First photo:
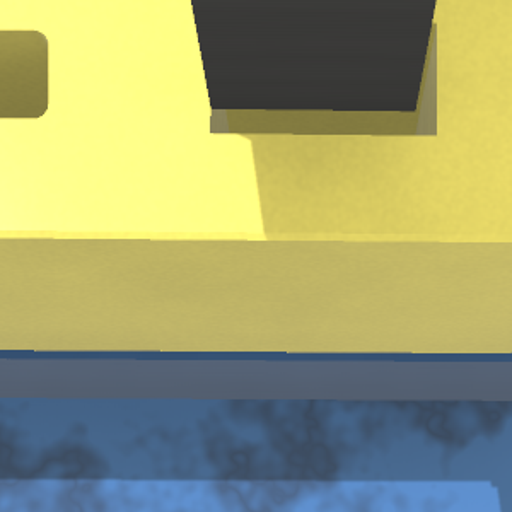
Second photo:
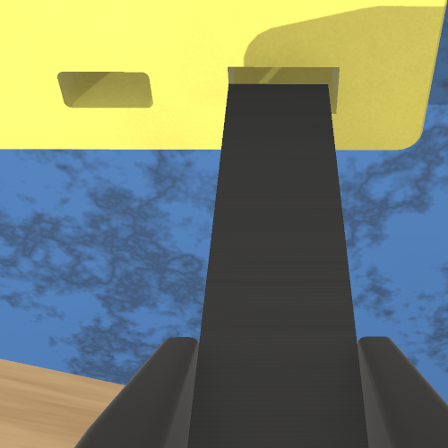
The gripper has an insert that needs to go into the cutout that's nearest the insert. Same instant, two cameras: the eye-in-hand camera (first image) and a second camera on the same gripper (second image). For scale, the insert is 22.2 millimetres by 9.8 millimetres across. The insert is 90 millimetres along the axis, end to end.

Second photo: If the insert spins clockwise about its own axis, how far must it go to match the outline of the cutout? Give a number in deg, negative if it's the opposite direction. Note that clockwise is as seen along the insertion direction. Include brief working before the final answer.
Across its tip, its midline runs from (233, 100) to (323, 100)
Matched to the cutout, that would run from (233, 100) to (323, 100)
So it's rolled about 0°
Final answer: 0

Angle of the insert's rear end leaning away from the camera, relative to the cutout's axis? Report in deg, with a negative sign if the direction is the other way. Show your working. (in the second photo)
Tip at (278, 100)
50 mm back along its center line: (278, 272)
If it were straight, that would be at (277, 272)
The difference has a component of 0.0 px nearer to the camera
At about 3.88 px/mm, that's 0.0 / 3.88 = 0.0 mm
Its rear end leans asin(0.0 / 50) = 0° that way
Final answer: 0

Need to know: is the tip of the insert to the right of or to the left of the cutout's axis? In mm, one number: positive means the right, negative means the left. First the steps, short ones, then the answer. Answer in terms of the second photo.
Tip at (278, 100), cutout at (283, 90)
Gap along the axis ≈ 3.0 mm
Pushed straight in, it lands at (278, 92)
Its miss has a component of 5.1 px to the left
Scale that way ≈ 4.3 px/mm
Offset = 5.1 / 4.3 = 1.2 mm
Final answer: -1.2

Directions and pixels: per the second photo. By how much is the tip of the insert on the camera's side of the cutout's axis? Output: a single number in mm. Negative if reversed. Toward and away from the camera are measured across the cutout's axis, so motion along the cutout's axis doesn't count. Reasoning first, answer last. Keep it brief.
The second photo: tip at (278, 100), cutout at (283, 90)
The first photo: tip at (313, 69), cutout at (323, 77)
Let g be the gap along the axis, d the offset away from the second photo's camera, and s the offset to the right in the second photo
s ≈ -1.2 mm
In the second photo it looks 2.1 mm out along the axis: 0.56 g + 0.83 d + 0.01 s = 2.1
In the first photo it looks 0.8 mm out along the axis: 0.45 g - 0.89 d + 0.01 s = 0.8
Solving: g = 2.9 mm, d = 0.6 mm
Final answer: -0.6

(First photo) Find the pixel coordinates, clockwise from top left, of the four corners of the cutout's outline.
(210, 19), (436, 22), (437, 135), (210, 133)

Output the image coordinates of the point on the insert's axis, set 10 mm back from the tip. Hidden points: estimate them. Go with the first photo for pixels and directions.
(313, 19)

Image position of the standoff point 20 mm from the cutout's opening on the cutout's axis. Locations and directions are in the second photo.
(283, 145)

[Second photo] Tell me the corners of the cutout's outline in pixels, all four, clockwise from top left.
(227, 66), (339, 67), (336, 113), (230, 113)

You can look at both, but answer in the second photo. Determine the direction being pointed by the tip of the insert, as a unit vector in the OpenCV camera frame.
[-0.01, -0.64, 0.77]

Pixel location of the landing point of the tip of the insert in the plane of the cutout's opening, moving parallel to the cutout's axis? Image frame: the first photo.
(313, 82)
